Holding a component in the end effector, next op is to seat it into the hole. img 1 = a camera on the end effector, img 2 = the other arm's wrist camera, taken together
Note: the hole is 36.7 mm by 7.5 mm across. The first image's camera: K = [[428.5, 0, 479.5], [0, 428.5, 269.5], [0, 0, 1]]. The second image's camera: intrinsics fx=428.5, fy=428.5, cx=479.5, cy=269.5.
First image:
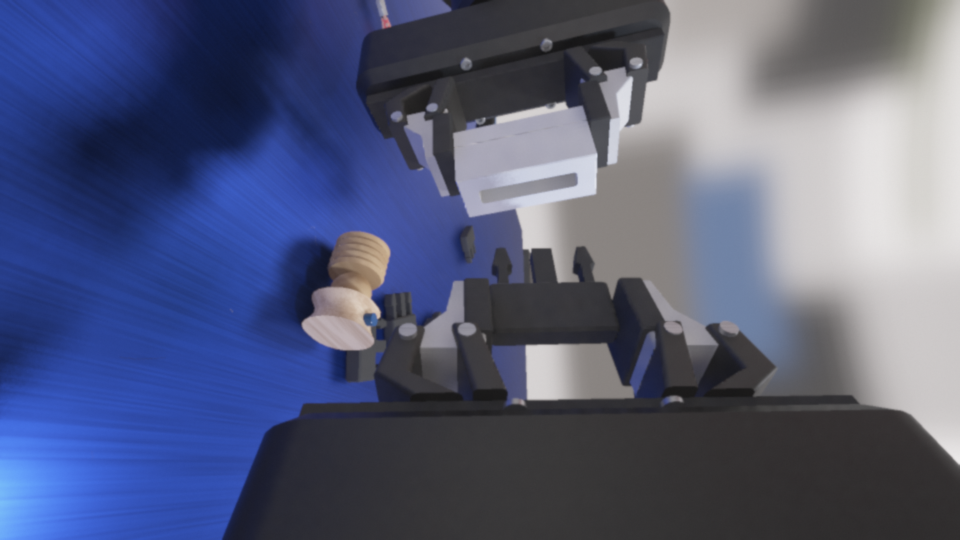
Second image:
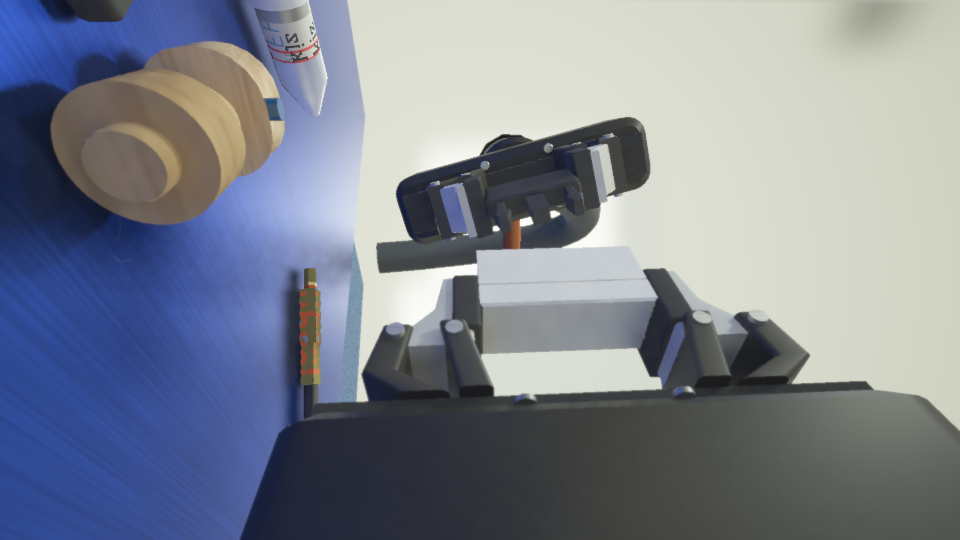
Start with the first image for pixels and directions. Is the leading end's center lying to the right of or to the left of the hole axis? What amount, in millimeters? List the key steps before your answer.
Leading end at (540, 253), hole at (528, 188)
Gap along the axis ≈ 23.9 mm
Pushed straight in, it lands at (531, 202)
Its miss has a component of 1.0 px right
Scale that way ≈ 2.66 px/mm
Offset = 1.0 / 2.66 = 0.4 mm
Final answer: right, 0.4 mm
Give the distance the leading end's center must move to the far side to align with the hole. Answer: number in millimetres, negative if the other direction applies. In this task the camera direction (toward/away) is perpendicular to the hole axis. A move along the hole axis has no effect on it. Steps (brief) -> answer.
Leading end at (540, 253), hole at (528, 188)
Gap along the axis ≈ 23.9 mm
Pushed straight in, it lands at (531, 202)
Its miss has a component of 14.5 px to the far side
Scale that way ≈ 1.76 px/mm
Offset = 14.5 / 1.76 = 8.2 mm
Final answer: -8.2
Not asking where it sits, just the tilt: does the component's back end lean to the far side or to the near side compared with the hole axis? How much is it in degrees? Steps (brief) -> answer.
If it were straight, the component would be seen about 56° from end-on
It's seen about 48° from end-on
Its back end leans 56 - 48 = 8° to the near side, so its leading end points to the far side
Final answer: near side, 8 degrees
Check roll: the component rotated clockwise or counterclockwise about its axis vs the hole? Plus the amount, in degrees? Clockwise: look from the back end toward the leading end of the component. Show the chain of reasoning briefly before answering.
Across its leading end, its midline runs from (495, 254) to (584, 252)
Matched to the hole, that would run from (496, 260) to (585, 245)
So it's rolled about 12° clockwise
Final answer: clockwise, 12 degrees
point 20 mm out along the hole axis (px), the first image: (535, 231)
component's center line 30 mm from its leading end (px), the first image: (551, 323)
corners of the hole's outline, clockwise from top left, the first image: (477, 191), (577, 171), (577, 186), (481, 204)
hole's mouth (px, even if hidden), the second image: (549, 272)
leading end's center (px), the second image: (541, 216)
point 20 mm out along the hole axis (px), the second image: (540, 240)
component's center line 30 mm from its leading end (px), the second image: (530, 191)
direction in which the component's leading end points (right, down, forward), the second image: [0.04, 0.48, -0.88]
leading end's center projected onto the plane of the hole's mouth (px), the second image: (553, 252)
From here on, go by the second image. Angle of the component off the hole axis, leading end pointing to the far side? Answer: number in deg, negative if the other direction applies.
-8
